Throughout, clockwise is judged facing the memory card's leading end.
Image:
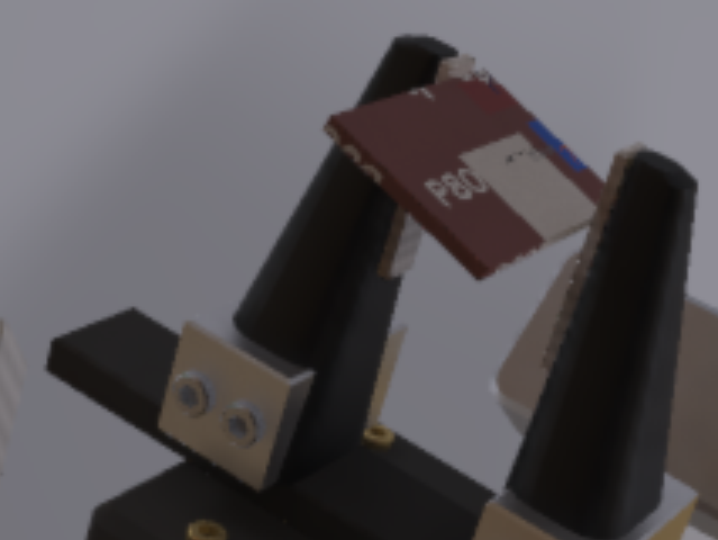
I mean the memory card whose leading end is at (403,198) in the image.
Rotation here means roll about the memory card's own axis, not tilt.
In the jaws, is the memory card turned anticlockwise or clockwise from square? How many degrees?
17 degrees clockwise
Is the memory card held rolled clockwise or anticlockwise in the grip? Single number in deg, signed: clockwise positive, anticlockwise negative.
17
